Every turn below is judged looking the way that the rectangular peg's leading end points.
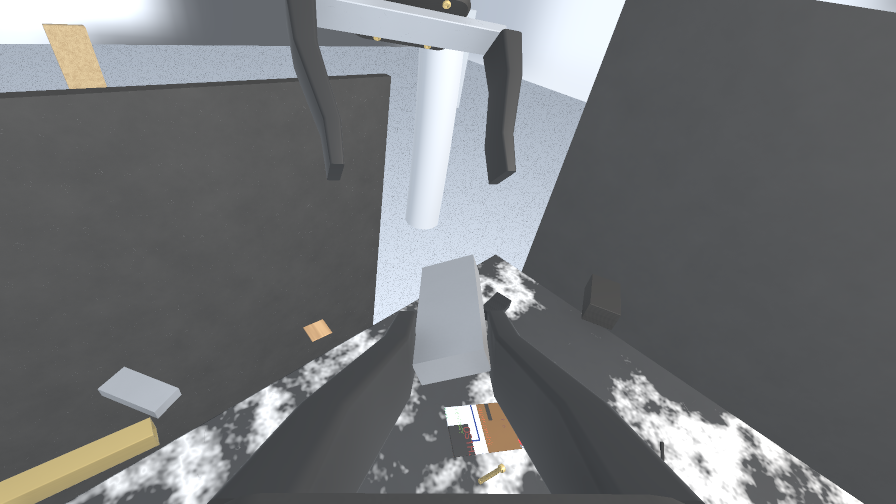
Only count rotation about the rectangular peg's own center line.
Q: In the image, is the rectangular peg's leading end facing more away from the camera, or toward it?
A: Away

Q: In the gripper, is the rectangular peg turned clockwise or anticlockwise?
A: Anticlockwise

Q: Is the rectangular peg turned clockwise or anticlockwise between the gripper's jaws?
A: Anticlockwise
